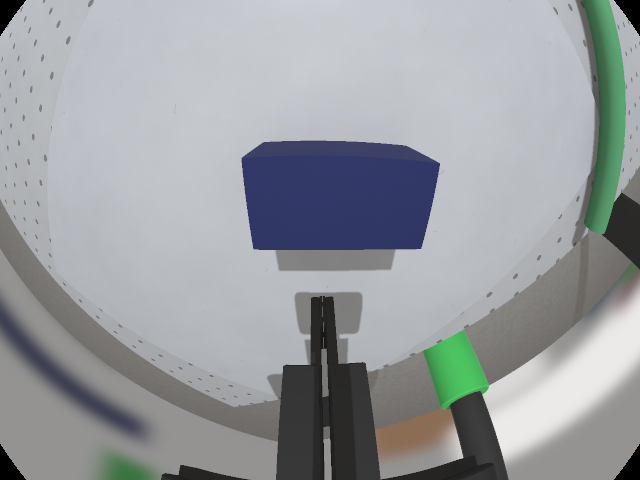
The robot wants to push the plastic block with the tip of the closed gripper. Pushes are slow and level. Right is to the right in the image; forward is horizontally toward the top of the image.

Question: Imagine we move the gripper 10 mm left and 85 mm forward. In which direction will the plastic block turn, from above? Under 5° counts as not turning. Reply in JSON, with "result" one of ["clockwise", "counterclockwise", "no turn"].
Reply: {"result": "clockwise"}
